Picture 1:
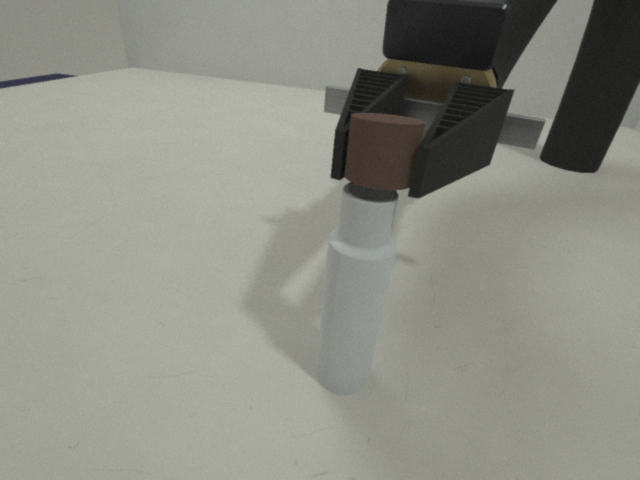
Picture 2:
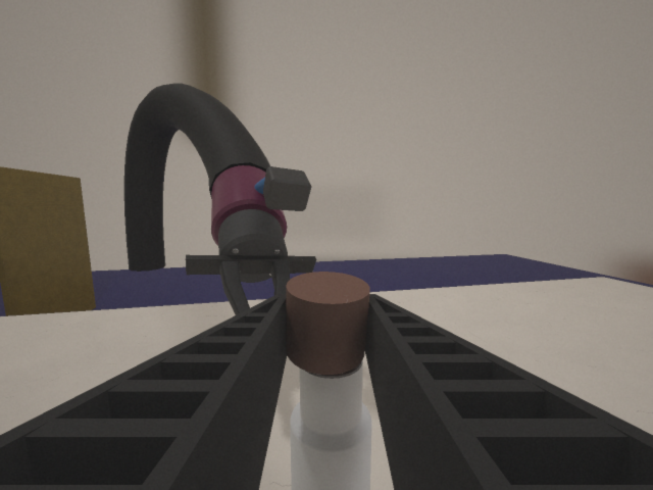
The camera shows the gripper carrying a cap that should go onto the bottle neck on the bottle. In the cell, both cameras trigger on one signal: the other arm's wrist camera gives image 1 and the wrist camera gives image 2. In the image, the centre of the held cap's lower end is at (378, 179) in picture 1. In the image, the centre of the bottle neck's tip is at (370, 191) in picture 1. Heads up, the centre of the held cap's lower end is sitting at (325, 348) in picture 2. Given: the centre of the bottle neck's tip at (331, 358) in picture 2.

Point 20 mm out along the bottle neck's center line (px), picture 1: (379, 136)
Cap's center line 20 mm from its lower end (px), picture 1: (387, 122)
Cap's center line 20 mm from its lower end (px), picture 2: (328, 289)
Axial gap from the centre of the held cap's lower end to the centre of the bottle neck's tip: 4.3 mm
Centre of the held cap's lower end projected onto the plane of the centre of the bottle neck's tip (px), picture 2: (325, 361)
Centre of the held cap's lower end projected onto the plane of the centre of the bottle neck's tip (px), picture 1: (376, 190)
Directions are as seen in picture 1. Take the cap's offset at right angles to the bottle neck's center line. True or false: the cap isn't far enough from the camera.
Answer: False
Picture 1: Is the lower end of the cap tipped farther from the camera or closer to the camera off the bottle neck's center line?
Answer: Closer
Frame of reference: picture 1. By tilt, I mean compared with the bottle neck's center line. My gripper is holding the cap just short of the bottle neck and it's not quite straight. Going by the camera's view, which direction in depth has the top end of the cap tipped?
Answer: Away from the camera
